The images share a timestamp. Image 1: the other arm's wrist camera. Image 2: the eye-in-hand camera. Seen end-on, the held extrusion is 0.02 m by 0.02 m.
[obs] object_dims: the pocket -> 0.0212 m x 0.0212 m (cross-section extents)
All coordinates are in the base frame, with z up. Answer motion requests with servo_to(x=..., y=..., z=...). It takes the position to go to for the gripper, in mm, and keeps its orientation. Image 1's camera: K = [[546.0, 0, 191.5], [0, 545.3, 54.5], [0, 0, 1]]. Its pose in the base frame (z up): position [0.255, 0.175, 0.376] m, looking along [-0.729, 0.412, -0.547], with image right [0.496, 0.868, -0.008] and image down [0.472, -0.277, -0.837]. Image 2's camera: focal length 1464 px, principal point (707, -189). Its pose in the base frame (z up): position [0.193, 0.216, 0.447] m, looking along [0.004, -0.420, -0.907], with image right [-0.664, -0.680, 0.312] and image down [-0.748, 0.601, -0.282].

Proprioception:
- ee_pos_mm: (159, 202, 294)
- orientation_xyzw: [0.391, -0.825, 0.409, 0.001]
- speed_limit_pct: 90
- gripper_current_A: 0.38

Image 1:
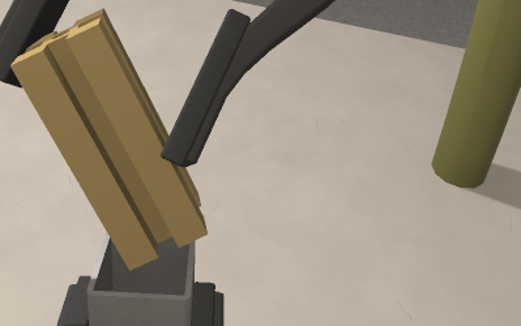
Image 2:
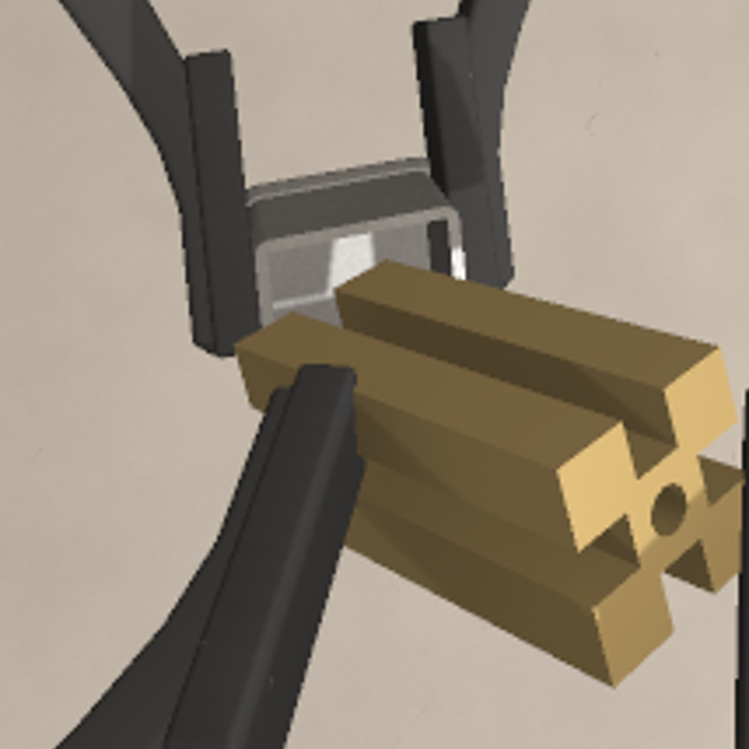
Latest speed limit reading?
90%

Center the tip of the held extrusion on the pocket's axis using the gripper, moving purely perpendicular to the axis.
servo_to(x=159, y=196, z=295)
